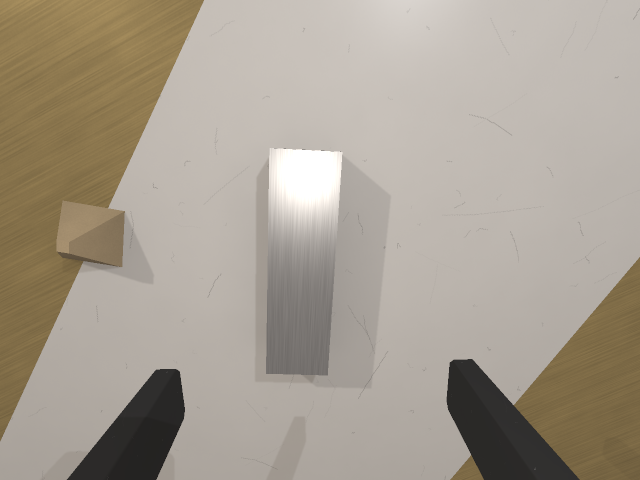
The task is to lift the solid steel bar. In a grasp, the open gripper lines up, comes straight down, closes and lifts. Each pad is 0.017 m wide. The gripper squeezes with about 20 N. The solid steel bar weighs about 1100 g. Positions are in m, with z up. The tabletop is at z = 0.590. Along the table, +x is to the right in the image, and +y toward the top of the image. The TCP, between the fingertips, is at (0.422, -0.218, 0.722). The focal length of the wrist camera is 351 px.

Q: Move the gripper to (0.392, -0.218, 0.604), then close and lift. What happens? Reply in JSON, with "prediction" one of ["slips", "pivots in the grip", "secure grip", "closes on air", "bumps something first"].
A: {"prediction": "bumps something first"}

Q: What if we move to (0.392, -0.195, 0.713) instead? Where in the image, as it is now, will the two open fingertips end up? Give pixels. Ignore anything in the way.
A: (78, 303) and (342, 296)

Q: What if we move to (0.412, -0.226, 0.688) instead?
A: (188, 348) and (386, 342)

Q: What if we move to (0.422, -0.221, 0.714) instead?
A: (192, 380) and (437, 372)

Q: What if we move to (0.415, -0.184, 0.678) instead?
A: (195, 236) and (395, 231)
